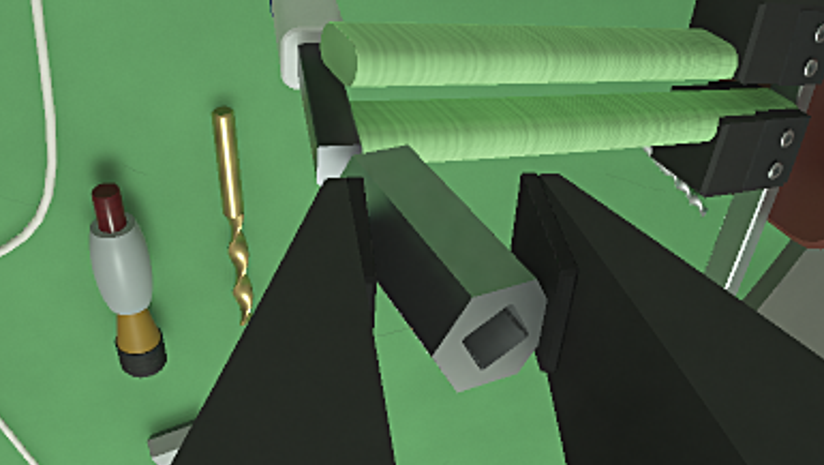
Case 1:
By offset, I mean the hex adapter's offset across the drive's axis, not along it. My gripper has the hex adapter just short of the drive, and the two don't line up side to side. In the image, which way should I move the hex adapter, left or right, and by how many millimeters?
Left, 4.0 mm
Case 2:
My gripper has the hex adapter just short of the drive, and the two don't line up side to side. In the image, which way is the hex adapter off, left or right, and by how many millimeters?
Right, 4.0 mm
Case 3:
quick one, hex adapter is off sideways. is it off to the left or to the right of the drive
to the right
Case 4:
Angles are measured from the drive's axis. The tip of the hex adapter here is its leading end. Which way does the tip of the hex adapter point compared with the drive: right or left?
Left
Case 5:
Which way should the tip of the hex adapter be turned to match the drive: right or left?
Right
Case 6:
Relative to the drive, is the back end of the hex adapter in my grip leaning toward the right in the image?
Yes
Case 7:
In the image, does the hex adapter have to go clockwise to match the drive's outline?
Yes.
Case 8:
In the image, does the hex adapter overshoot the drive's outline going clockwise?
No.
